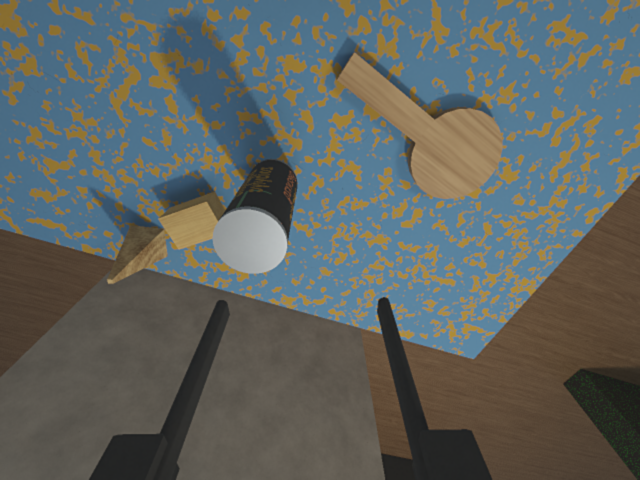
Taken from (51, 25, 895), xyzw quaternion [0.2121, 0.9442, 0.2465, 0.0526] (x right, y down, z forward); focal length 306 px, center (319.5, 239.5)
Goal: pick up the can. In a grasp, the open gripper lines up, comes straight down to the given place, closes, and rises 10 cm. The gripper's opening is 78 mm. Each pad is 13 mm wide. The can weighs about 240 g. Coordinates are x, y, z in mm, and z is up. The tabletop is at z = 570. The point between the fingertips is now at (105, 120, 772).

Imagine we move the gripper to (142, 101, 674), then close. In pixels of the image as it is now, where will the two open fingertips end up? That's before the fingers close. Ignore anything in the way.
(208, 223) and (305, 222)

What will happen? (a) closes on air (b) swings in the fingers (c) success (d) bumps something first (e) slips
c
